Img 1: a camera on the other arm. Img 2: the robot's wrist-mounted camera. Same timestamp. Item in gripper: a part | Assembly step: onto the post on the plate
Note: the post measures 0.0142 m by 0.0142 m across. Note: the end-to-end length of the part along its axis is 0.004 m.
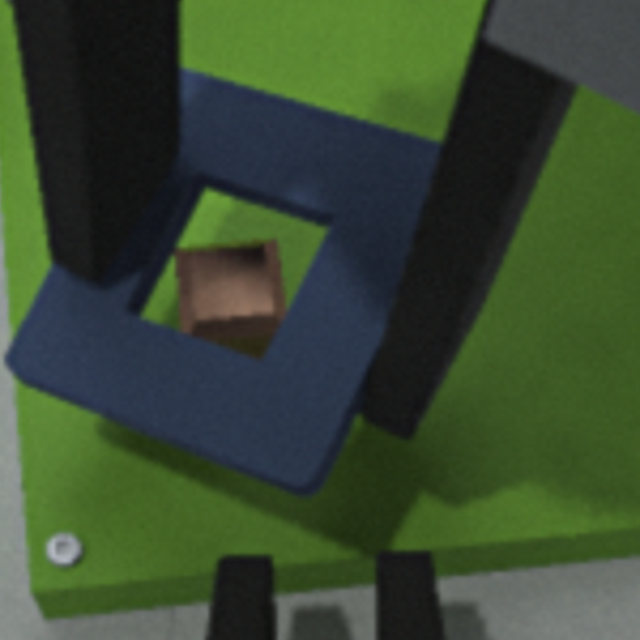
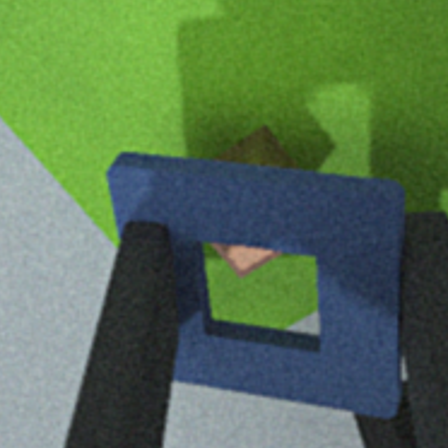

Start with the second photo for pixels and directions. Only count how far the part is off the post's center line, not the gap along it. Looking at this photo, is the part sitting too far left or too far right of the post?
It's sitting too far right.
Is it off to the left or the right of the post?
right
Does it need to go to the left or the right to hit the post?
left
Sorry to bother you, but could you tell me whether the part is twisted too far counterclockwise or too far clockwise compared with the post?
Clockwise
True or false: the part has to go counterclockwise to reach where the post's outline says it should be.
True.
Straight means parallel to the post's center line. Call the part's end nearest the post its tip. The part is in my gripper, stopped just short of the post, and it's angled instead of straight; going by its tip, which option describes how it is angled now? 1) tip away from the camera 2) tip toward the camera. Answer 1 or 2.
2
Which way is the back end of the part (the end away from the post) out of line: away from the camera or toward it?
Away from the camera
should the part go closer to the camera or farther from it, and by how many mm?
closer to the camera, 3.3 mm
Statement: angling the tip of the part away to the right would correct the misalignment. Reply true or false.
false
